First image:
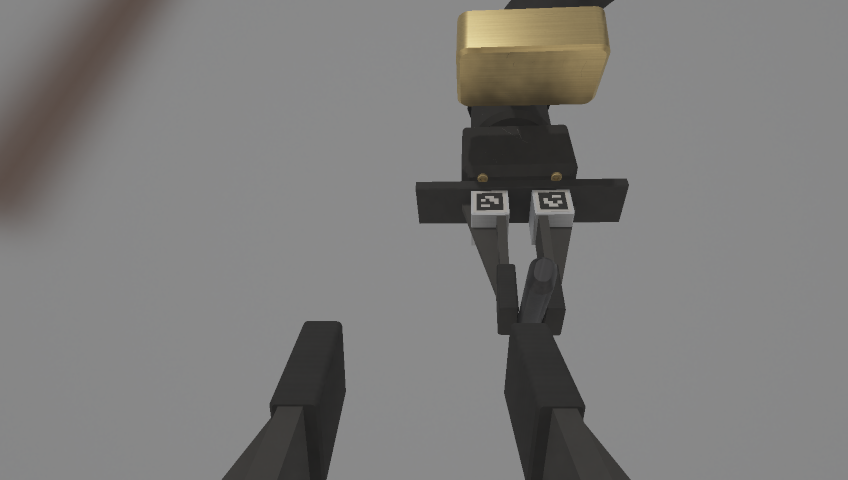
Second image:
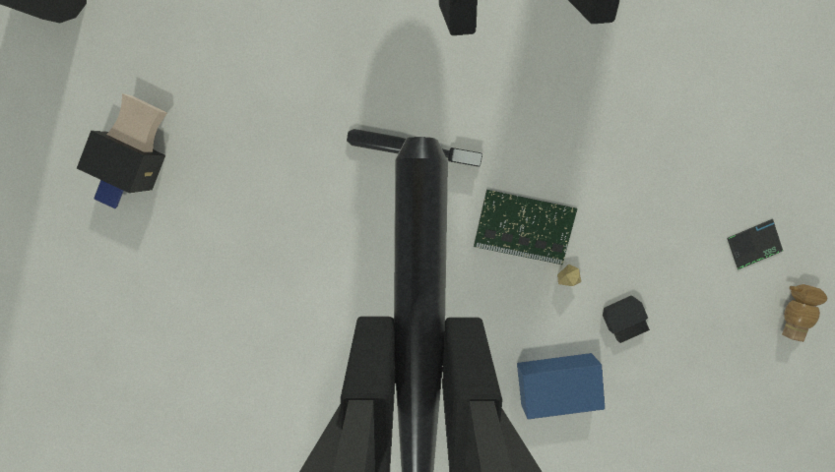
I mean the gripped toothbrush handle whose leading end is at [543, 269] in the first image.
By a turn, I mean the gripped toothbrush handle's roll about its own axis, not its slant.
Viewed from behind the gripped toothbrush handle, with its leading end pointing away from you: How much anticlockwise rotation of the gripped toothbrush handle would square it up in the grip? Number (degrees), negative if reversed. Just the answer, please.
-16
